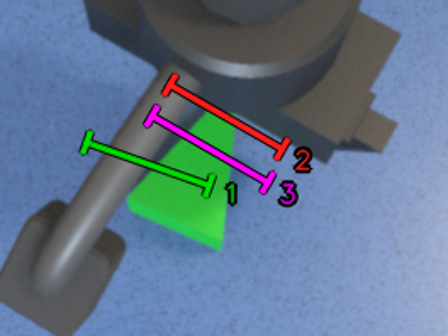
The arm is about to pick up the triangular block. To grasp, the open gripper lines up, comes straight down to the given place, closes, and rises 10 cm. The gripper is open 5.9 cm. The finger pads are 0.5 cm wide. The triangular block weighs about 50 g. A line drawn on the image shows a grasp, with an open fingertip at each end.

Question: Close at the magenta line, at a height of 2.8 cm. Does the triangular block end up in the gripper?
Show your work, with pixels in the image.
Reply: Open fingertips: (152, 115) and (267, 182)
Way in: clear.
The fingers overlap it by 0.7 cm from their tips.
Width at the pads: 2.3 cm
Once gripped, the pads press on it about 20° from head-on.
Weight: about 50 g
Center of mass: (196, 178), 1.3 cm horizontally from the middle of where it's gripped
The pads can hold that.
Answer: Yes
